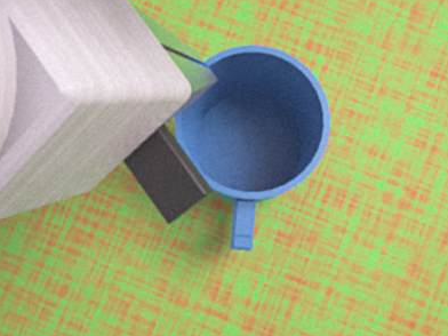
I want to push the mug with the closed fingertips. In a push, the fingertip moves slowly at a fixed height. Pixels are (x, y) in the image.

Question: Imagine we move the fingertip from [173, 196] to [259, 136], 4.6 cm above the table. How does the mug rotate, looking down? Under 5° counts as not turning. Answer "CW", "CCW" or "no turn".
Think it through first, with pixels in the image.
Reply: In the image, it goes mostly right.
The center of mass is at [249, 146].
The push's line passes through the center of mass.
Pushing right, through the center of mass, slides it with almost no turn.
Answer: no turn
